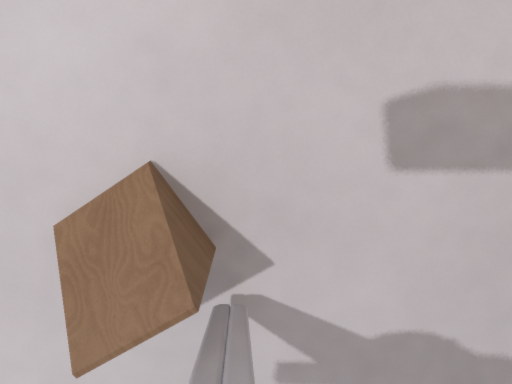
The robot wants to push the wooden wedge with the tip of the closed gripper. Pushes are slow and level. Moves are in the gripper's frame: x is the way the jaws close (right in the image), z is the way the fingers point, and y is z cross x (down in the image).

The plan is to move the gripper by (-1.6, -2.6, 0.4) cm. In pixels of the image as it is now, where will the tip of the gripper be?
(187, 250)

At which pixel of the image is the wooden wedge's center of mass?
(134, 264)

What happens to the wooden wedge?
It slides, and turns counterclockwise by about 20° (seen from above).
